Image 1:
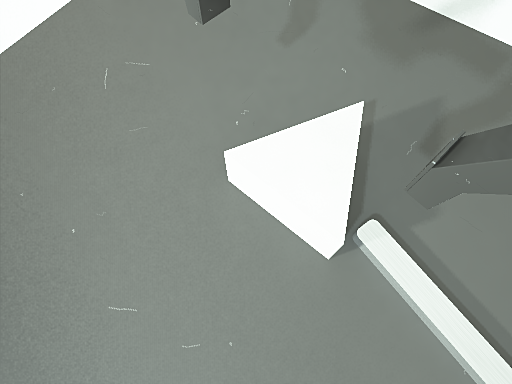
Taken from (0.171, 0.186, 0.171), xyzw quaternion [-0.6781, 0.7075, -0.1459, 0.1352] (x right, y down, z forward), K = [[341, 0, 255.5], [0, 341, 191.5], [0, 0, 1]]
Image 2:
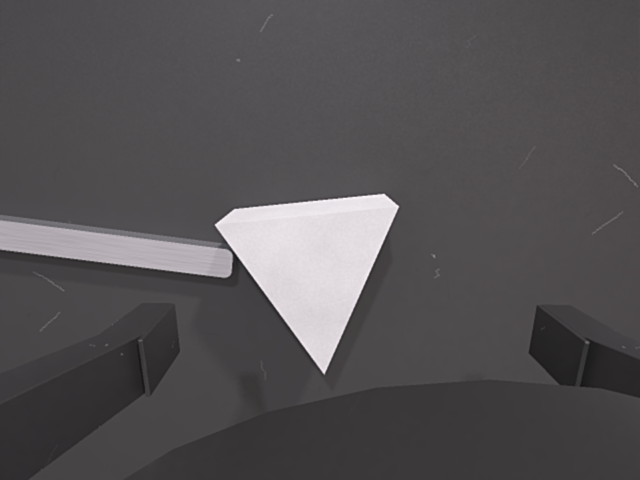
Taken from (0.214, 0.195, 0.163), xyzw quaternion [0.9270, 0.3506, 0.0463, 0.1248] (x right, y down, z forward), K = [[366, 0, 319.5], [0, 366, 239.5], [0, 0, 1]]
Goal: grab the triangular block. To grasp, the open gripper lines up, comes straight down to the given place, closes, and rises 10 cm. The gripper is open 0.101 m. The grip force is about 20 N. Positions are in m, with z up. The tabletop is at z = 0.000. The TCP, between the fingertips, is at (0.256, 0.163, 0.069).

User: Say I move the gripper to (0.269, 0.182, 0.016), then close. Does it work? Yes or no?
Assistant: No
